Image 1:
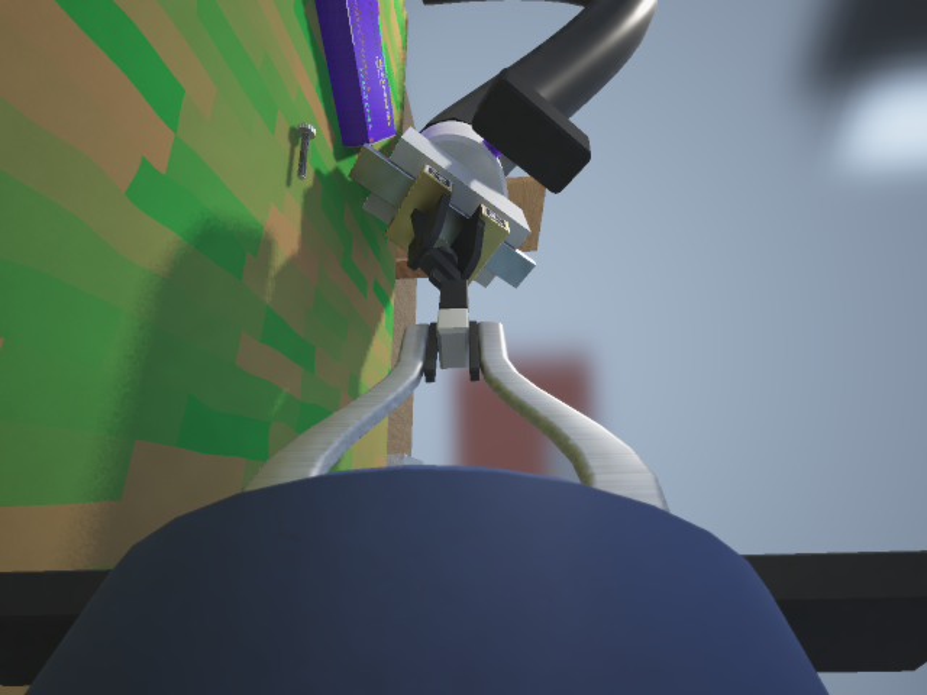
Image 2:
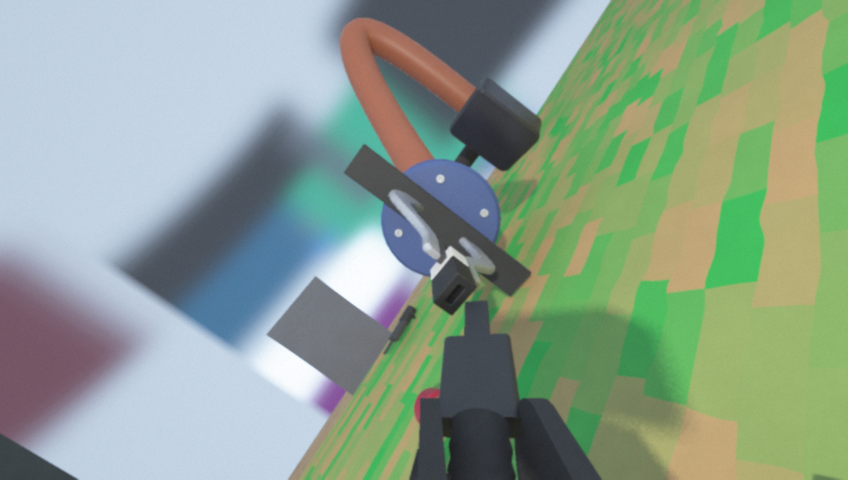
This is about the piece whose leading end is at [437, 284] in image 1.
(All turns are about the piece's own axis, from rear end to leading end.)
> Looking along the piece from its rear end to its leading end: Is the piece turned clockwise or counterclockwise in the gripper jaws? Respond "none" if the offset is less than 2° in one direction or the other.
Counterclockwise
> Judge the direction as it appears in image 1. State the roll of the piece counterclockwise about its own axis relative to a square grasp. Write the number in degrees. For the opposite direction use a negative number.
-11
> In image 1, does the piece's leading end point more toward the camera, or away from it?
Toward
